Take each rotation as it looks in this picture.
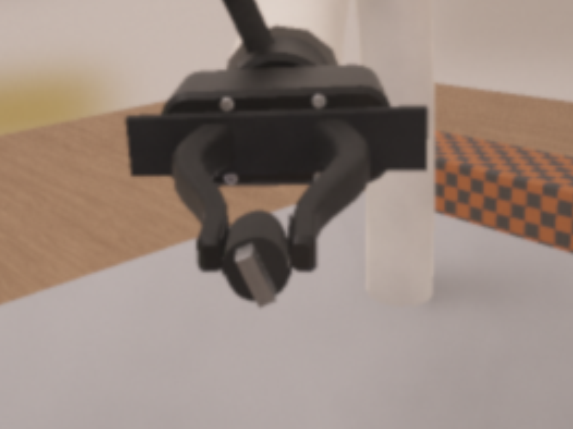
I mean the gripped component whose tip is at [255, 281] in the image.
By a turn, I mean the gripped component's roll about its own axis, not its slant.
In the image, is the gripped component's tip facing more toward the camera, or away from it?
Toward

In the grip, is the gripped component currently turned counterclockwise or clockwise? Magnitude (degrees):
23.3° counterclockwise
